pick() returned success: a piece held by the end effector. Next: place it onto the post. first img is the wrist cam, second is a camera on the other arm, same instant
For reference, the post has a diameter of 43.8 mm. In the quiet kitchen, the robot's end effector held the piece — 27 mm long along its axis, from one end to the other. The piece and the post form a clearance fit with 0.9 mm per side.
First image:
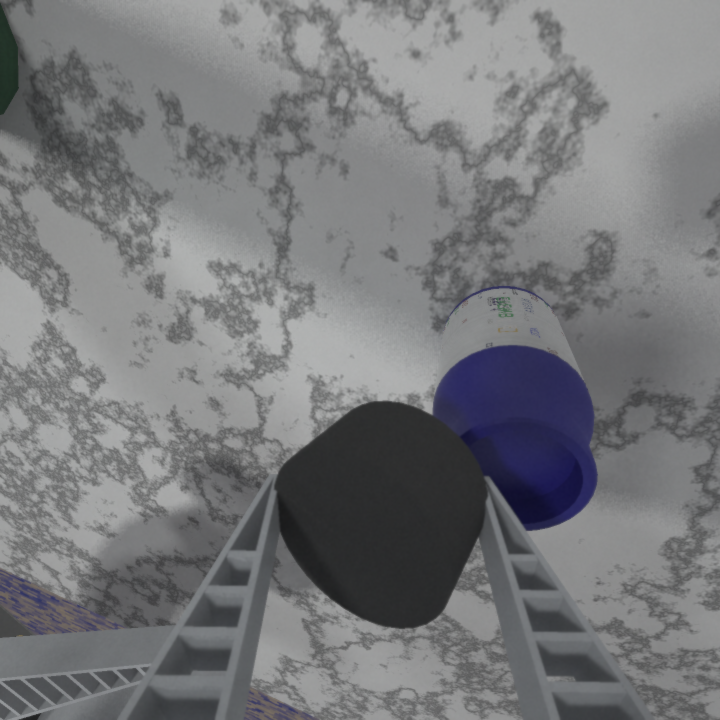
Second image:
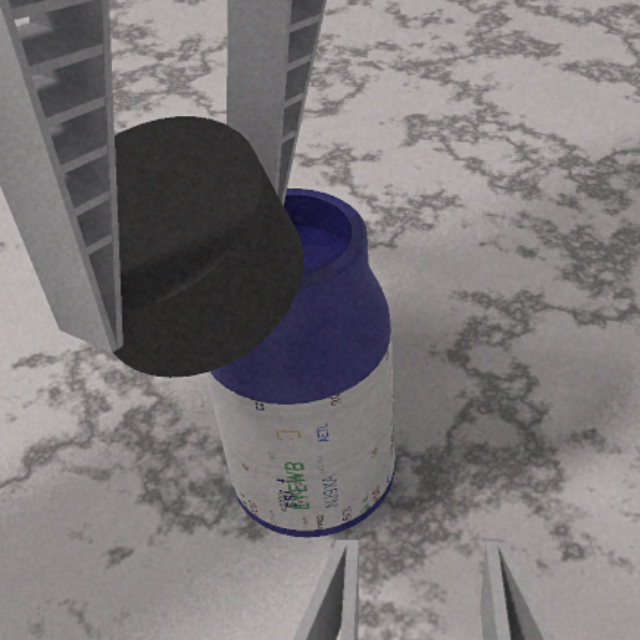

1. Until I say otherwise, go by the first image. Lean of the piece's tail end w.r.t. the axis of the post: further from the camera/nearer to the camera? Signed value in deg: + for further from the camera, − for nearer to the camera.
-7
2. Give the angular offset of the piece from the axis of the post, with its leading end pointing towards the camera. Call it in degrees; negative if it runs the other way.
-7
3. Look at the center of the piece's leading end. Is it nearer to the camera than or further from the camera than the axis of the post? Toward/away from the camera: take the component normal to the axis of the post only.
nearer
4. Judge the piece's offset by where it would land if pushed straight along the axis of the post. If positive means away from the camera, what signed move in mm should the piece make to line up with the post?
+4.3 mm
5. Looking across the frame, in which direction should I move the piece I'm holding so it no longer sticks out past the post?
To the right.
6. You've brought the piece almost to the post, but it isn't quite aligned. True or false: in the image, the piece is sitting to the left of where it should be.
True
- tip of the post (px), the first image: (516, 480)
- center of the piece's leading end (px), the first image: (402, 479)
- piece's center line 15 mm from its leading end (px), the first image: (377, 510)
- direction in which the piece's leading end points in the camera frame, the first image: [0.51, -0.33, 0.79]
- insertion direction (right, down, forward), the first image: [0.22, -0.46, 0.86]
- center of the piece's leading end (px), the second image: (199, 281)
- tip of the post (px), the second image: (283, 234)
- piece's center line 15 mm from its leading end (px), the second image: (171, 242)
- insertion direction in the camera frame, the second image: [0.03, 0.73, 0.68]
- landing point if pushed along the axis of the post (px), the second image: (206, 310)
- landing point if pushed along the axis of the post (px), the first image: (406, 459)
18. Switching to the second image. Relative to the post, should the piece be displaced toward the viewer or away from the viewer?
Away from the viewer
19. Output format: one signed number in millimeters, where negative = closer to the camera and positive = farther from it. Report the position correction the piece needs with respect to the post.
24.6
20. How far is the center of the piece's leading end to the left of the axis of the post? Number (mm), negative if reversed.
21.8
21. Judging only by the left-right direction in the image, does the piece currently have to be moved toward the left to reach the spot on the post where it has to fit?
No
